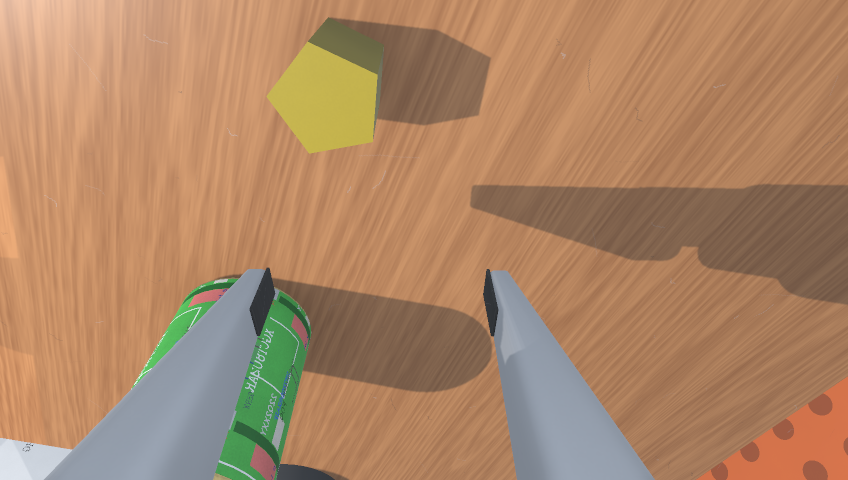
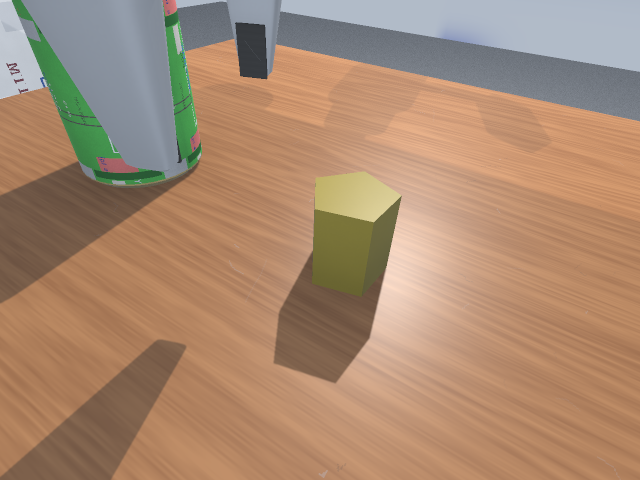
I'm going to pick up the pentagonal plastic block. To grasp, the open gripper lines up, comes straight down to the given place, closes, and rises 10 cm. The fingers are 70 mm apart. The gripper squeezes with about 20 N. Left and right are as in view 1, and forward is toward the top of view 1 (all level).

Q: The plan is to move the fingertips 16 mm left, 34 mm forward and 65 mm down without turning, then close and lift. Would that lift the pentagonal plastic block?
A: Yes
